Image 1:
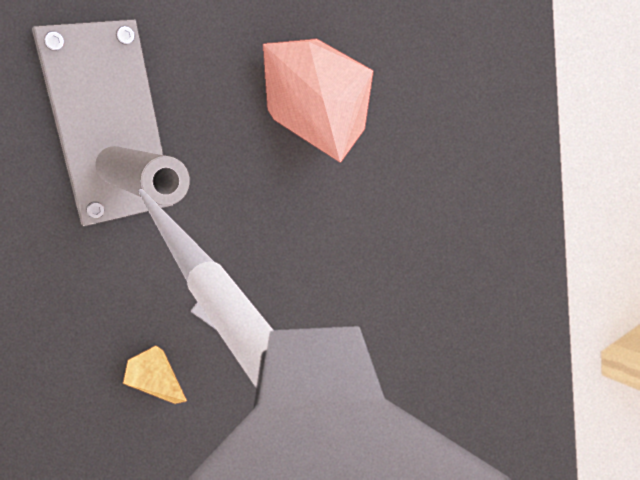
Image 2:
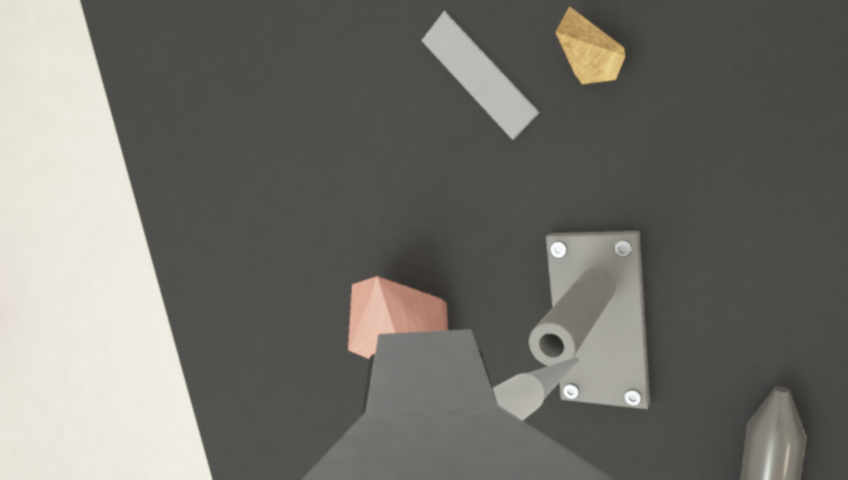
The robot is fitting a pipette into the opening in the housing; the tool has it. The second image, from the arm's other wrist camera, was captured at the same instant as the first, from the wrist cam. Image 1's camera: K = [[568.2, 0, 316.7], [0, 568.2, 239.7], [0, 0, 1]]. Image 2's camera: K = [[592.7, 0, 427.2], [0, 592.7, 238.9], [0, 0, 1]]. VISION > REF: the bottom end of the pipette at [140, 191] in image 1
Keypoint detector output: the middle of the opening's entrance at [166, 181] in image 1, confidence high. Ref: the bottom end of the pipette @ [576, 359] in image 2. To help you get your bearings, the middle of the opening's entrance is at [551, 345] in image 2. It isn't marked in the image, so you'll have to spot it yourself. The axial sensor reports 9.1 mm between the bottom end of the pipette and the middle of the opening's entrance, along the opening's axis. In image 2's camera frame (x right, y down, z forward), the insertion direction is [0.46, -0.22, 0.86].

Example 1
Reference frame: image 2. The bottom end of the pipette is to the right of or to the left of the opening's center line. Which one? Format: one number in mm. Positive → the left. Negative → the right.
-10.2
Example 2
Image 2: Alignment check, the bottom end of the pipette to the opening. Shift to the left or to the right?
Left
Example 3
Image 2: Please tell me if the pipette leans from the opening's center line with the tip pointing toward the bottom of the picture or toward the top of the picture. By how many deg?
Down, 15 deg
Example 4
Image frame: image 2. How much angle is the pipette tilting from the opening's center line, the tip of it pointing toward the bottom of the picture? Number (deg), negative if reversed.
15
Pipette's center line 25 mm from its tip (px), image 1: [168, 228]
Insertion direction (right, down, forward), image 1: [-0.53, -0.18, 0.83]
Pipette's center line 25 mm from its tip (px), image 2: [555, 373]
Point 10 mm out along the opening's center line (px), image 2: [542, 357]
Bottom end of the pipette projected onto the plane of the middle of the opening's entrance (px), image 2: [583, 347]
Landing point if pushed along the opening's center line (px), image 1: [132, 188]
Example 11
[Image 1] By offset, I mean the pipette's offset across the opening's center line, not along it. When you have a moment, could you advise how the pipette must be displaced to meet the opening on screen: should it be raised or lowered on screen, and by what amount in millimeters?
Raised, 5.3 mm
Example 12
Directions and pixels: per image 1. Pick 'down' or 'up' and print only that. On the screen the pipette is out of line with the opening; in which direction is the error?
down
